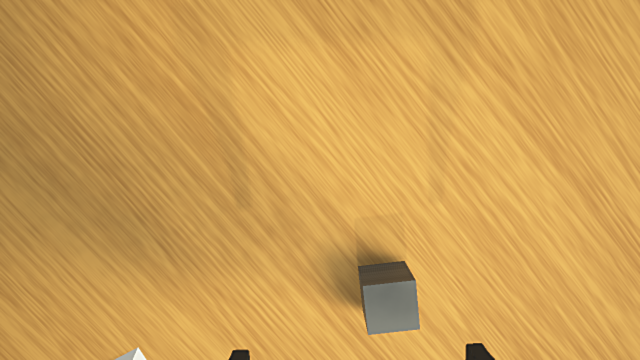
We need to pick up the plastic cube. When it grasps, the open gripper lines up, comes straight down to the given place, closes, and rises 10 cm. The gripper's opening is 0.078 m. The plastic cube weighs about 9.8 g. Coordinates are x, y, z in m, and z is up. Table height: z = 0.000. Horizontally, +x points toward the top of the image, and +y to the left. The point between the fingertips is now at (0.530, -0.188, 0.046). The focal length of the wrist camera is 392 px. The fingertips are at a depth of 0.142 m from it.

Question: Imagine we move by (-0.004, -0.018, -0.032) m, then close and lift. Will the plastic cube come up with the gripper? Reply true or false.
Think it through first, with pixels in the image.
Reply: Open fingertips: (303, 322) and (478, 317)
Their height above the table: 0.013 m
Way in: clear.
The fingers overlap it by 0.009 m from their tips.
Width at the pads: 0.022 m
Once gripped, the pads press on it head-on.
Weight: about 9.8 g
Center of mass: (387, 296), 0.010 m horizontally from the middle of where it's gripped
The pads can hold that.
Answer: true

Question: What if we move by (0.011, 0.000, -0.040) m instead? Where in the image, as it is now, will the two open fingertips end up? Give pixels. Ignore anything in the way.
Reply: (264, 283) and (434, 278)

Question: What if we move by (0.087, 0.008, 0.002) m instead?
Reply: (217, 116) and (459, 109)
